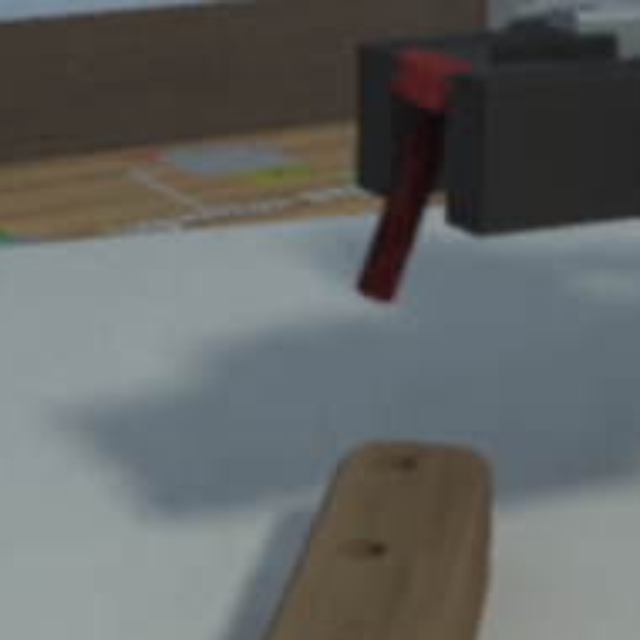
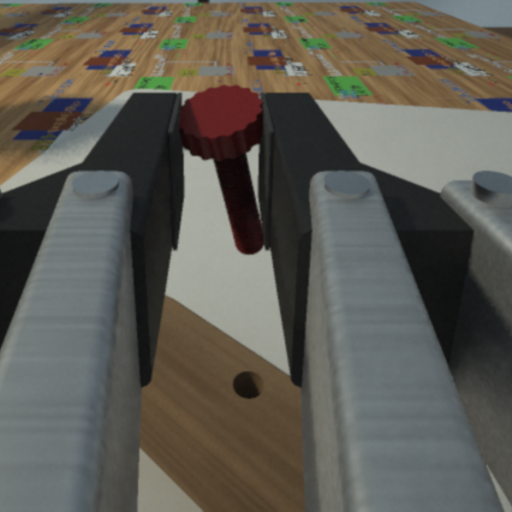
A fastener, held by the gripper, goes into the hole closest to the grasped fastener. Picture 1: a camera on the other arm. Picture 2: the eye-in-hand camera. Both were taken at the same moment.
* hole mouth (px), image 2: (248, 384)
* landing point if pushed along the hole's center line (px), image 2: (248, 392)
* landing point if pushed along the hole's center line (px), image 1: (374, 546)

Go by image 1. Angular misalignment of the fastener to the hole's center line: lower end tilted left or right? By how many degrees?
left, 18 degrees

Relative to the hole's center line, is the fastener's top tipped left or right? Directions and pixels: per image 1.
right
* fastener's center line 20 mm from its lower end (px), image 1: (421, 159)
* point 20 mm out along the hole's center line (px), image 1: (361, 420)

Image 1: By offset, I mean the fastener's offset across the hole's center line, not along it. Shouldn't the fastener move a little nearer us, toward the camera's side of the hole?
Yes

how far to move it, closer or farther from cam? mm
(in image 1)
closer, 1.0 mm
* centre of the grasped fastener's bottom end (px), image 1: (374, 294)
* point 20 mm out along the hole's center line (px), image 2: (249, 311)
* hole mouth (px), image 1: (361, 549)
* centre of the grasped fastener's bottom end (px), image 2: (250, 243)
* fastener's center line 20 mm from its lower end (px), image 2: (232, 168)
